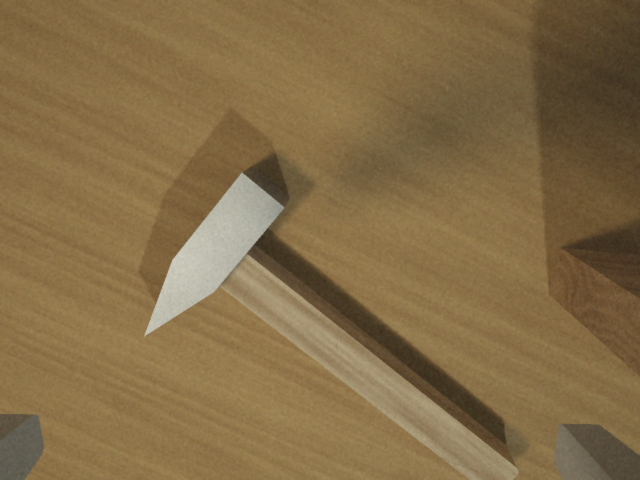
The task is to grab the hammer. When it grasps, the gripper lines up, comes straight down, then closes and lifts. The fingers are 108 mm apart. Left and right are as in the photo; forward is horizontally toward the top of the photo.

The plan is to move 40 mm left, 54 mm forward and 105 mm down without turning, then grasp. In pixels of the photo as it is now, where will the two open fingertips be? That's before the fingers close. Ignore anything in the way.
[78, 141] and [352, 139]

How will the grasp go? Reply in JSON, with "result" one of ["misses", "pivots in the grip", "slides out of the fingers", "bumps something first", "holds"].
{"result": "misses"}

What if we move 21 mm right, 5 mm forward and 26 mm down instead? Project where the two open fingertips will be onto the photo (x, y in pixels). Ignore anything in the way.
[176, 352] and [600, 357]

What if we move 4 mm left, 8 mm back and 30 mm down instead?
[95, 386] and [489, 393]

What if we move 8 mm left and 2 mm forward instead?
[2, 422] and [515, 432]

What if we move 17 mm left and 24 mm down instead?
[30, 370] and [445, 376]

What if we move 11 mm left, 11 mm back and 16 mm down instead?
[41, 426] and [473, 434]
